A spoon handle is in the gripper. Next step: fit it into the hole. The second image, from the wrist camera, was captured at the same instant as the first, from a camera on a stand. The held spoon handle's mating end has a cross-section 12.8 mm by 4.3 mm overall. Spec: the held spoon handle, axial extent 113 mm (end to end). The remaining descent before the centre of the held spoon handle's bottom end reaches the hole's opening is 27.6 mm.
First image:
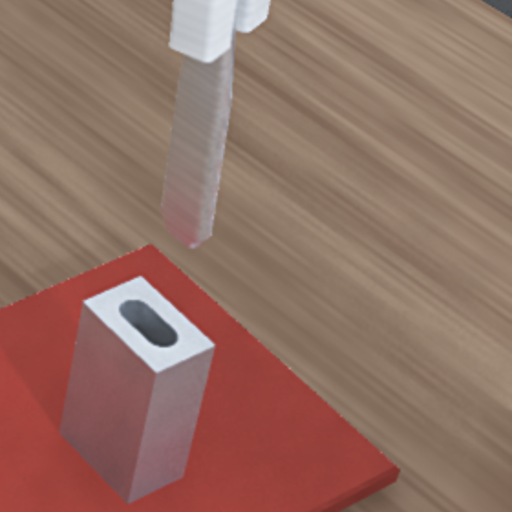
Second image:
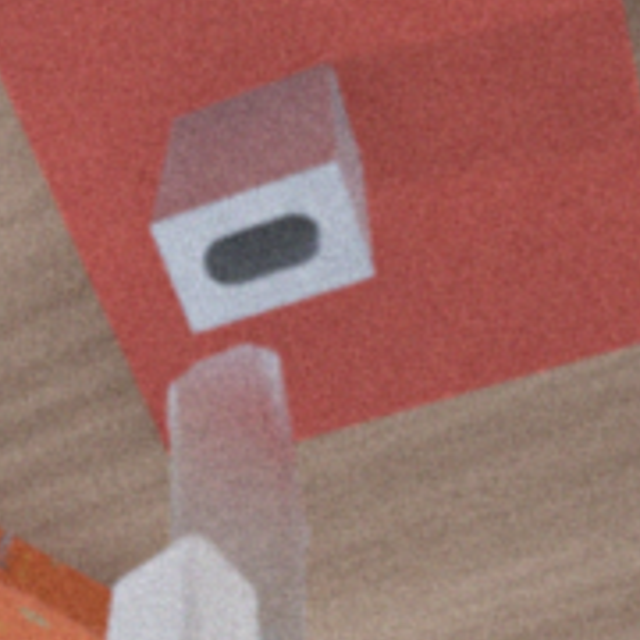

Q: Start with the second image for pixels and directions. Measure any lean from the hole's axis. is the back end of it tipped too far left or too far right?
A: right

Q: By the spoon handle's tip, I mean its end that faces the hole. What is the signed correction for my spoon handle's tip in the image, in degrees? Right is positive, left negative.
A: 5°

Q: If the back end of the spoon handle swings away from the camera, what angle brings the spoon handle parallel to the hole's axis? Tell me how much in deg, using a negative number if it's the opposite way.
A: 1

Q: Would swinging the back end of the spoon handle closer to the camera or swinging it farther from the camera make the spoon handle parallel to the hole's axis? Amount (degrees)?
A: Farther, 1°

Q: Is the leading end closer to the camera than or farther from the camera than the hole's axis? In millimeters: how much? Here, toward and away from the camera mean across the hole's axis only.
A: Farther, 1.9 mm

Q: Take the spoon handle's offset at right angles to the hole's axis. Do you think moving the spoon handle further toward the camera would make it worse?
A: No

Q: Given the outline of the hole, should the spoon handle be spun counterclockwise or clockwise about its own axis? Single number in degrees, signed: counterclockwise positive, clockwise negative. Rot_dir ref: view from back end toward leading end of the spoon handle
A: -2

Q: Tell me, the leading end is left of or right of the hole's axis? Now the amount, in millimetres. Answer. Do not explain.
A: Left, 3.8 mm

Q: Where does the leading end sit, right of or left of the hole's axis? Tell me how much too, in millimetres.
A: Left, 3.8 mm

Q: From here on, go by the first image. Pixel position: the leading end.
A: [183, 238]

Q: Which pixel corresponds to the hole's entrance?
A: [148, 323]

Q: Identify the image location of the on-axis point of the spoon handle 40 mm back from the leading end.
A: [207, 73]

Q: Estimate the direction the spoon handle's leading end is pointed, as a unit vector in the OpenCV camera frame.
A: [0.00, 0.80, 0.59]

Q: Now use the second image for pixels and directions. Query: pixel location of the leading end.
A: [223, 364]

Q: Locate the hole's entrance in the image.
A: [262, 250]

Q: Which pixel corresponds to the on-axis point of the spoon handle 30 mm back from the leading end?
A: [235, 508]

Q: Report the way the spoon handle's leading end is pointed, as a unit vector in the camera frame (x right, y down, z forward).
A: [0.03, -0.56, 0.83]

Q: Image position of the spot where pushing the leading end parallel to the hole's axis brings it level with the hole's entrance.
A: [232, 262]

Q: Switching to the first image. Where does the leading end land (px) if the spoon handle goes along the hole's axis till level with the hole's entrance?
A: [162, 334]

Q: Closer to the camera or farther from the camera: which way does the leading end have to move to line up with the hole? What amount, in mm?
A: Farther, 2.6 mm
